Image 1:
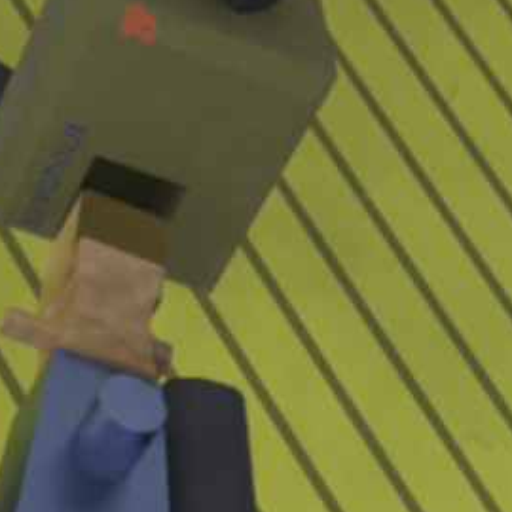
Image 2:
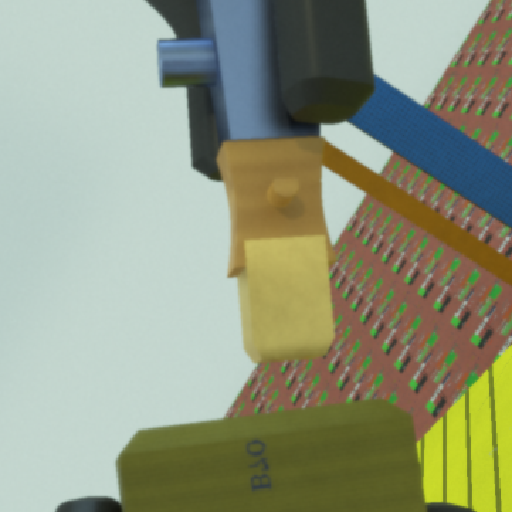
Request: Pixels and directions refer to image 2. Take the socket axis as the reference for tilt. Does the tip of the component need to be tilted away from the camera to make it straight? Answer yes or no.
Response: no
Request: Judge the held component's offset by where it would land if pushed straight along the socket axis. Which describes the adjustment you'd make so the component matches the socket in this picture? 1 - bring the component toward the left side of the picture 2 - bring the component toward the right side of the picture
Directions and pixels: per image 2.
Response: 2
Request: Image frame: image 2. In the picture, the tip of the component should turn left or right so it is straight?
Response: right
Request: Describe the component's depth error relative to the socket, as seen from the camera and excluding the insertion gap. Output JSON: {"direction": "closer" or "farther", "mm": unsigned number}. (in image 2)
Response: {"direction": "closer", "mm": 2}
